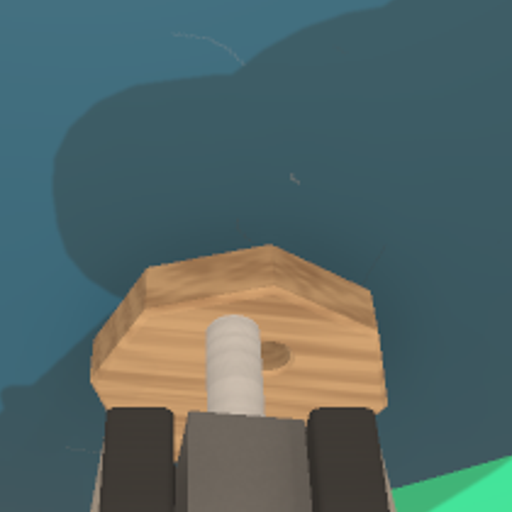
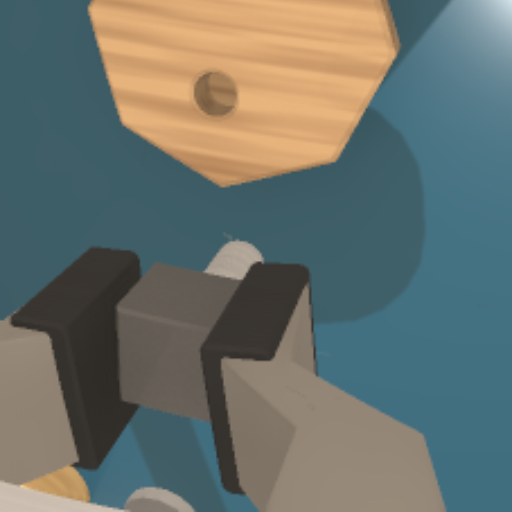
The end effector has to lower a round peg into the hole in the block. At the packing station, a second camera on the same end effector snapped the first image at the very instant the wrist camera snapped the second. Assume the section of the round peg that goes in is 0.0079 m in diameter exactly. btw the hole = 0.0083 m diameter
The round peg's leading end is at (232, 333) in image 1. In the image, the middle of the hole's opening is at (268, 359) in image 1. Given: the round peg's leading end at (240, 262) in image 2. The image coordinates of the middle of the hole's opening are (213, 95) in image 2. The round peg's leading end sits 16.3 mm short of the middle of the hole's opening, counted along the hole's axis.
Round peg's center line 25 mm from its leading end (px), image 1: (238, 477)
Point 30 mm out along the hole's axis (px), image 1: (277, 501)
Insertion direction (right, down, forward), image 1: [0.00, -0.77, 0.64]
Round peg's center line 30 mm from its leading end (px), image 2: (183, 349)
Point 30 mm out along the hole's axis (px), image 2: (152, 137)
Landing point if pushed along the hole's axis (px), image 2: (263, 227)
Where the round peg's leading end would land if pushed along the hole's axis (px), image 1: (229, 257)

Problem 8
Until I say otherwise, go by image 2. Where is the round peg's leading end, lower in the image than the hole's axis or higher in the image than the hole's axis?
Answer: Lower

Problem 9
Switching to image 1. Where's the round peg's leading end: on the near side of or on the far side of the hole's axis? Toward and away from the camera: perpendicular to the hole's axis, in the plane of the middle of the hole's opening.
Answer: Near side

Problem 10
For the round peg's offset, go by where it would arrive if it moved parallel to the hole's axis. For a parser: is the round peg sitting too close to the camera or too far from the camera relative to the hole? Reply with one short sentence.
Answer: It is too close to the camera.
